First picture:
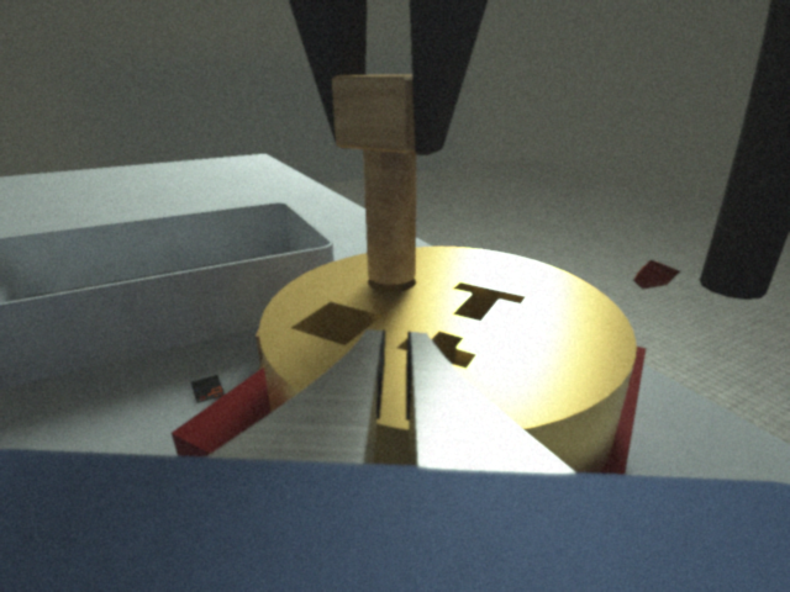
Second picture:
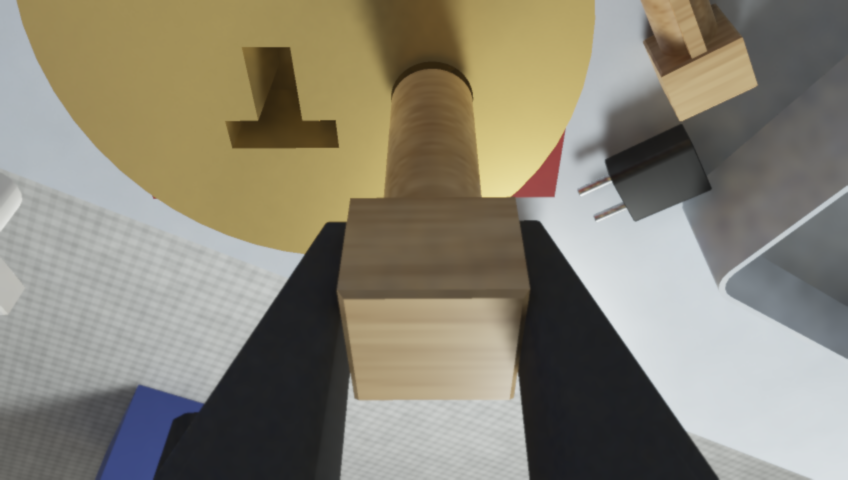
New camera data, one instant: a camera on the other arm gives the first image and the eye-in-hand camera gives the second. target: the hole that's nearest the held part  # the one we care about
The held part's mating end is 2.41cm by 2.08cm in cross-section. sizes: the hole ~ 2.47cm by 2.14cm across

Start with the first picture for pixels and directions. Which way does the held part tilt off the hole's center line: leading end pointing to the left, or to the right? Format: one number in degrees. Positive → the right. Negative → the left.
0.3
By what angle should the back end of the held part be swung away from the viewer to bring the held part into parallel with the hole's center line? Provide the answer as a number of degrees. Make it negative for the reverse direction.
-0.2
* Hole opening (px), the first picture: (392, 281)
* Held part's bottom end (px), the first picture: (391, 274)
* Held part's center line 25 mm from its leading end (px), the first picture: (390, 218)
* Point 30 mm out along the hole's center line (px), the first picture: (391, 214)
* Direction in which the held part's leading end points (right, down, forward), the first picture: [0.01, 0.90, 0.44]
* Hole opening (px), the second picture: (432, 99)
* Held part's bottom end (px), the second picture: (432, 106)
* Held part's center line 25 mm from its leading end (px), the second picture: (432, 164)
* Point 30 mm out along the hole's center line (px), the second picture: (431, 168)
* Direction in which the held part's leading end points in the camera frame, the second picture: [0.00, -0.69, 0.73]
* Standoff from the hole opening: 3.6 mm
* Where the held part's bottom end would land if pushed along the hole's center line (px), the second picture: (432, 98)
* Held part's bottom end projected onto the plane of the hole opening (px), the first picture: (391, 282)
